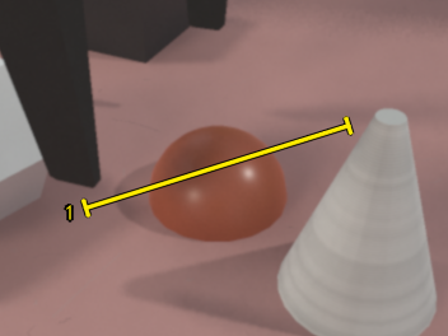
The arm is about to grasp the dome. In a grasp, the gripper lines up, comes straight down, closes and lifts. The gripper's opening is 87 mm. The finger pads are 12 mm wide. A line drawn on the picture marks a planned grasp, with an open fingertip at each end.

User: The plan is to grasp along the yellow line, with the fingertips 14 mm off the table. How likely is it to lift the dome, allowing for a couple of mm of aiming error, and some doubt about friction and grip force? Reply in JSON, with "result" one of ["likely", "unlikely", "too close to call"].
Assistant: {"result": "unlikely"}
